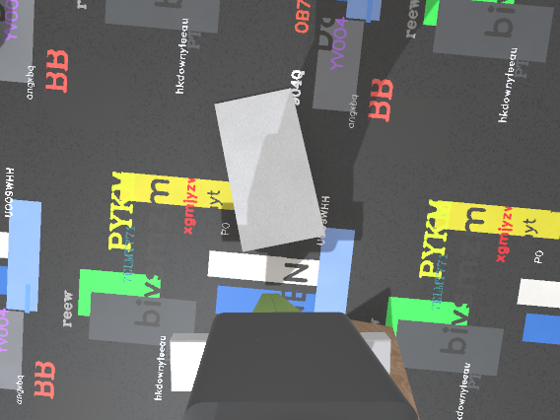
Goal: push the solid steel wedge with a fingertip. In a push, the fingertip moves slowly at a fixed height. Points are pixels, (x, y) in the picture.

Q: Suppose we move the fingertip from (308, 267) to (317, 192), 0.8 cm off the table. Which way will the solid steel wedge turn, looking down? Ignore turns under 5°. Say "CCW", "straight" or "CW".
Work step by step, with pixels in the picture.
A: In the picture, it goes mostly up.
The center of mass is at (270, 185).
The push's line passes right of the center of mass.
Pushing up, right of the center of mass, turns it counterclockwise.
Answer: CCW
